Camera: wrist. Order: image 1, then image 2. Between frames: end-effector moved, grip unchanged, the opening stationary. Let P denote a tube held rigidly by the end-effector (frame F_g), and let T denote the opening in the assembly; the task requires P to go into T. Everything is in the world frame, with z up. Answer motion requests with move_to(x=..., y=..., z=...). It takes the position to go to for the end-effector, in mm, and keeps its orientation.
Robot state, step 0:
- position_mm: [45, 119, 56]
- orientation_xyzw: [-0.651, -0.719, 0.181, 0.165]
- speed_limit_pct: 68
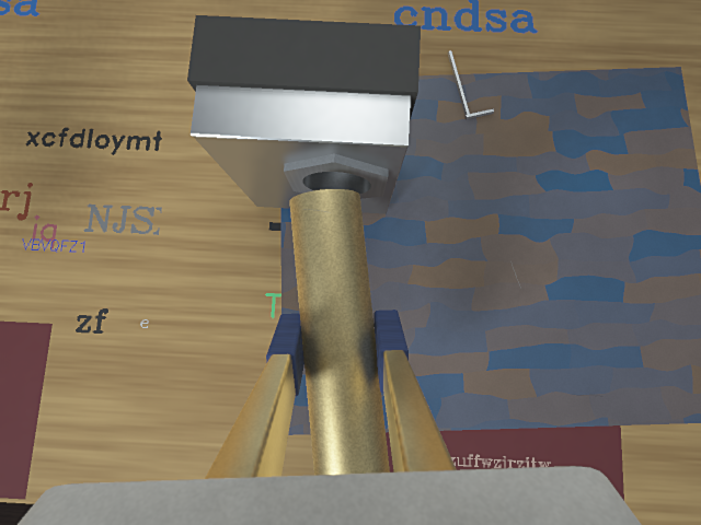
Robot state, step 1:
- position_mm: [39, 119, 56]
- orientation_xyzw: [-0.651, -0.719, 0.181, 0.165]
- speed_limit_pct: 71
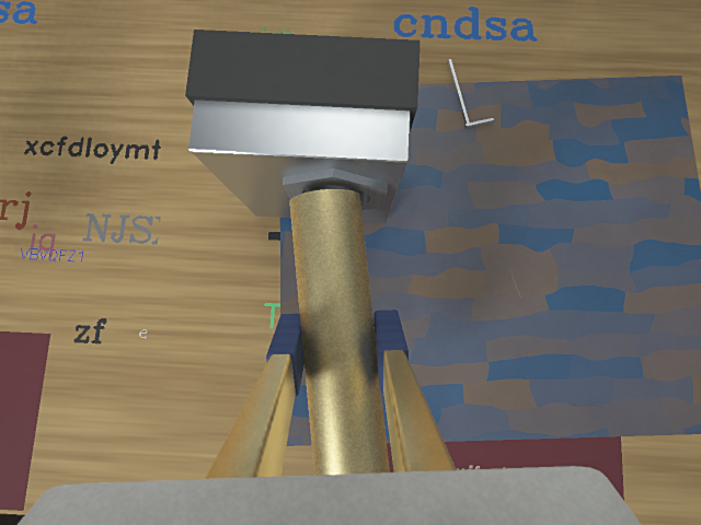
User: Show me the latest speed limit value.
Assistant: 71%

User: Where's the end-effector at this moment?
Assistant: [39, 119, 56]

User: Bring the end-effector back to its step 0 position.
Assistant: move_to(x=45, y=119, z=56)

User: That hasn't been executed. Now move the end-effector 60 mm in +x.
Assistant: move_to(x=99, y=119, z=56)
